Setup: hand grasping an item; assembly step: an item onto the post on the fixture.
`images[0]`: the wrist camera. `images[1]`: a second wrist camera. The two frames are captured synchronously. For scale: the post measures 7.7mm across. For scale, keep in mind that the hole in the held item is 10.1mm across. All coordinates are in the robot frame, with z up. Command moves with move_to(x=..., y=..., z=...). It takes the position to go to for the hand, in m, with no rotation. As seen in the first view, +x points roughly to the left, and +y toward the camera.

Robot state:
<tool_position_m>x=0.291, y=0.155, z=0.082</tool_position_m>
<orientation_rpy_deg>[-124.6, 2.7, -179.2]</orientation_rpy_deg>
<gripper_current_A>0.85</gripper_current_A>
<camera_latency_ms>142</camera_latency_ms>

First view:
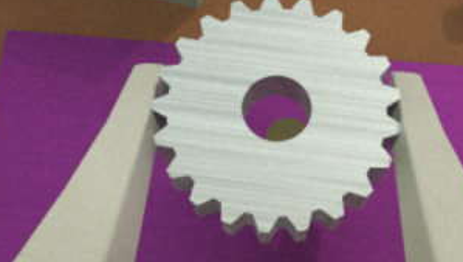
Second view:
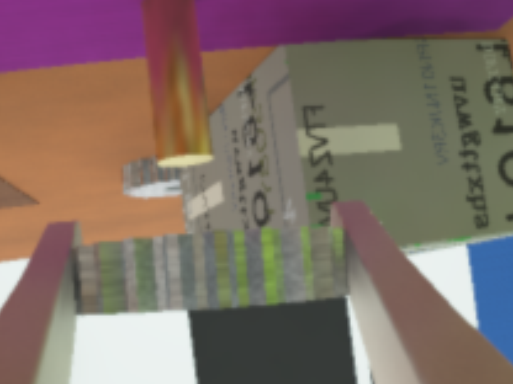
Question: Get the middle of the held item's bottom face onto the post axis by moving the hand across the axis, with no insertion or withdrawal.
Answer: move_to(x=0.289, y=0.154, z=0.082)
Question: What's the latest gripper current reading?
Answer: 0.85 A
